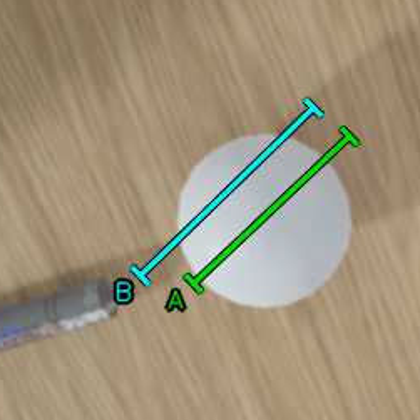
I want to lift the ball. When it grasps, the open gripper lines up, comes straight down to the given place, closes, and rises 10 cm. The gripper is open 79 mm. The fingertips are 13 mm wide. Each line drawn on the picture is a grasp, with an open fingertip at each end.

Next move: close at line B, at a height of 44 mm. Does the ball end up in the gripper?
No.
